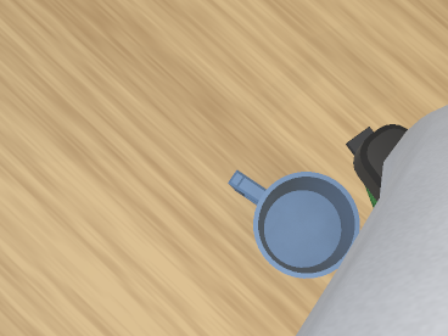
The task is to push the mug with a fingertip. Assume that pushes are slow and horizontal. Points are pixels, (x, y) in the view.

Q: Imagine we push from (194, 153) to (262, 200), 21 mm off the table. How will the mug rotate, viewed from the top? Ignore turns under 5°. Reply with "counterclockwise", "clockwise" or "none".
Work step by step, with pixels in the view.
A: In the view, it goes mostly right.
The center of mass is at (297, 222).
The push's line passes through the center of mass.
Pushing right, through the center of mass, slides it with almost no turn.
Answer: none
